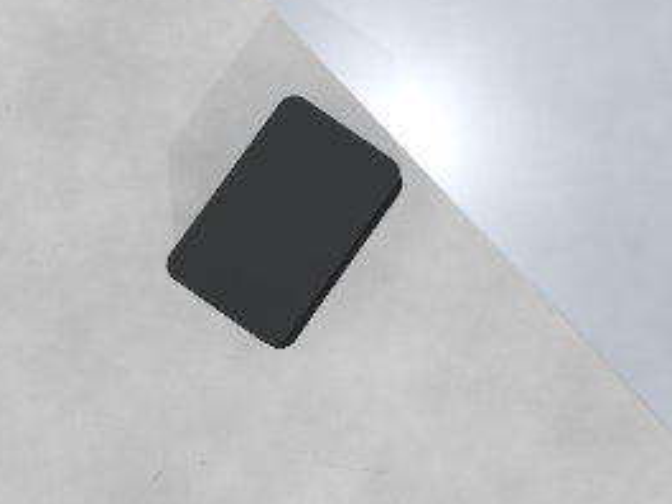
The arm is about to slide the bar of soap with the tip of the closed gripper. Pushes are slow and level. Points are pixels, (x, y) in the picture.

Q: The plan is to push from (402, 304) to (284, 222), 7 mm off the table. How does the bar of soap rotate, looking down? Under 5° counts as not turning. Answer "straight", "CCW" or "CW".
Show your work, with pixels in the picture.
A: In the picture, it goes mostly left.
The center of mass is at (287, 223).
The push's line passes through the center of mass.
Pushing left, through the center of mass, slides it with almost no turn.
Answer: straight
